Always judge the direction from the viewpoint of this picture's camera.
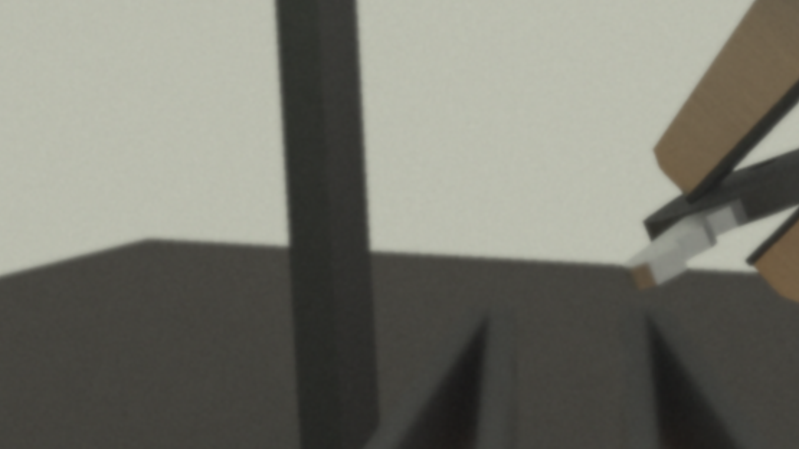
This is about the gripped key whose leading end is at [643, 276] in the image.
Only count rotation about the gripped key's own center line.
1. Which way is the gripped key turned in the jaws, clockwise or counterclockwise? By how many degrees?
Clockwise, 24°
